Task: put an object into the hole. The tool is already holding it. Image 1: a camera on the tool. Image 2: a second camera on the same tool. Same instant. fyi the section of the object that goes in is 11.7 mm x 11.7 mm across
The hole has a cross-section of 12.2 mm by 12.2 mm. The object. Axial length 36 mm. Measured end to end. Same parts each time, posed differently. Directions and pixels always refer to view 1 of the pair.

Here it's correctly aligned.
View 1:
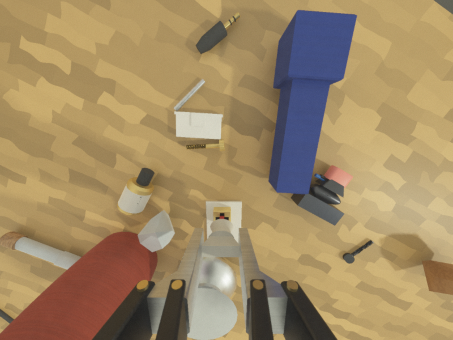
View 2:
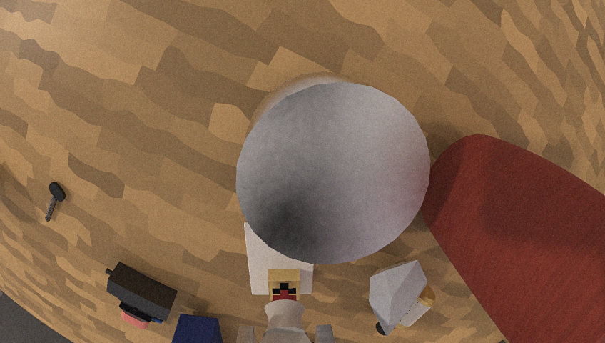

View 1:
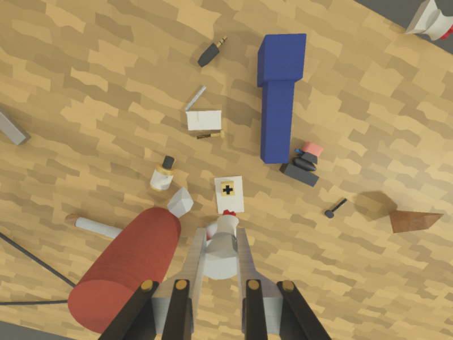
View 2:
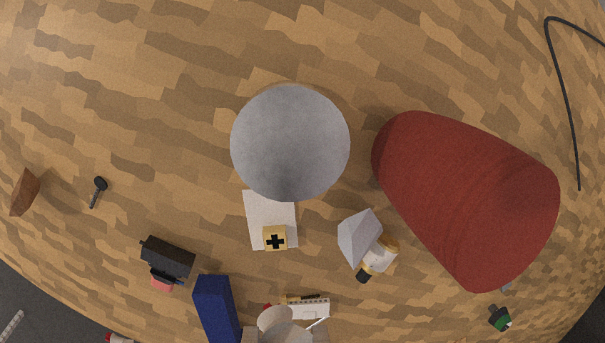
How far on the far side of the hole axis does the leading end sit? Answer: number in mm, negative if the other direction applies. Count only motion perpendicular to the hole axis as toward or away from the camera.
-2.7
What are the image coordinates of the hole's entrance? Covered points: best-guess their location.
[227, 189]
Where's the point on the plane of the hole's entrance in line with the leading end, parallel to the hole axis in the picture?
[228, 187]
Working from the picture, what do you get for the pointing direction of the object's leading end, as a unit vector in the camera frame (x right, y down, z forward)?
[0.19, -0.56, 0.81]
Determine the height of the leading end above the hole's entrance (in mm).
59.3 mm

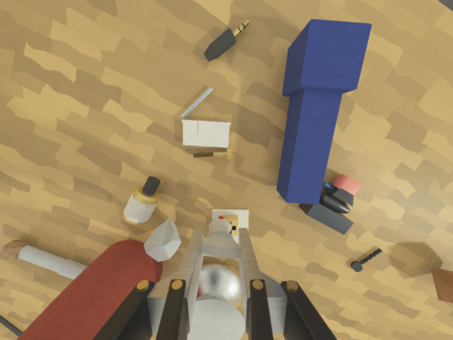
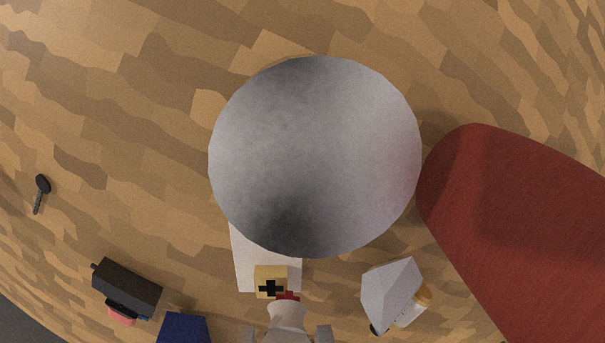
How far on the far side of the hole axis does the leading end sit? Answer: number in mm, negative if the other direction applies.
-6.4
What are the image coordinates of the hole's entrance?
[229, 228]
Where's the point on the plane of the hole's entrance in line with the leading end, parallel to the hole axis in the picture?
[220, 221]
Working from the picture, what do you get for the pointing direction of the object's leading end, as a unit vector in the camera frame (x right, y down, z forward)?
[-0.05, -0.25, 0.97]
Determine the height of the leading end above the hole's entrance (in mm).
0.4 mm

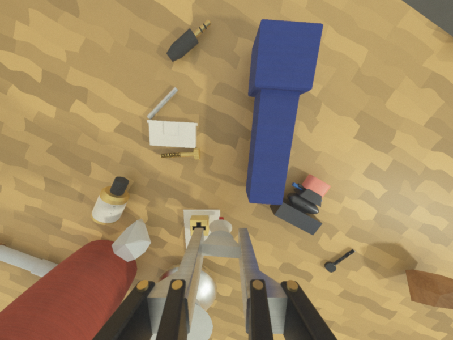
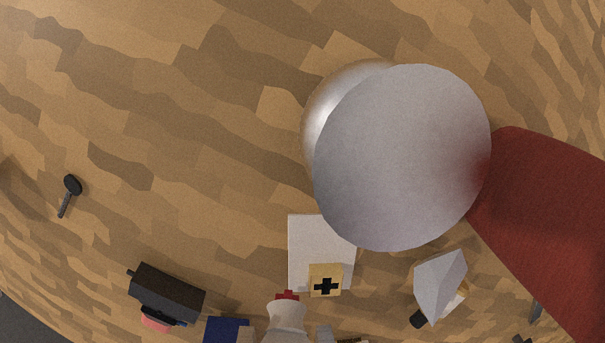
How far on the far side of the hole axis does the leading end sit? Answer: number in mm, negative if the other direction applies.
-9.2
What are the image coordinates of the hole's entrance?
[199, 228]
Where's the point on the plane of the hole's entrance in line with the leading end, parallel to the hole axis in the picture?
[220, 222]
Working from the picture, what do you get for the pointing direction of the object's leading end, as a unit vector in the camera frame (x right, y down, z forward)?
[-0.04, -0.22, 0.98]
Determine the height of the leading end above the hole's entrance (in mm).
0.4 mm

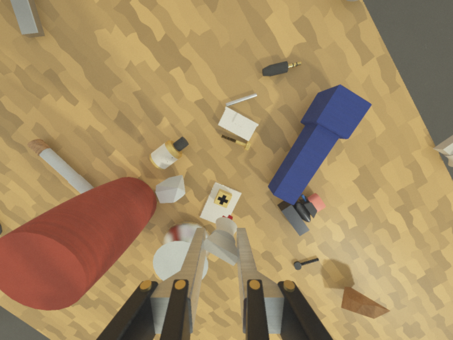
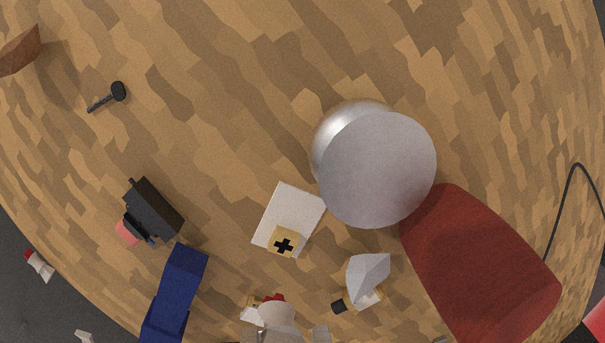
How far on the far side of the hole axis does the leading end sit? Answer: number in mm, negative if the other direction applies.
-1.2
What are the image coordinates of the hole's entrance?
[222, 199]
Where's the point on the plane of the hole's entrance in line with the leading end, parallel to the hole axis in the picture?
[227, 199]
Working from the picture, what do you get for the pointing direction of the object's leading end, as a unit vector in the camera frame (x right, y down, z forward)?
[0.15, -0.32, 0.93]
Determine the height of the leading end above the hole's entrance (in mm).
44.2 mm
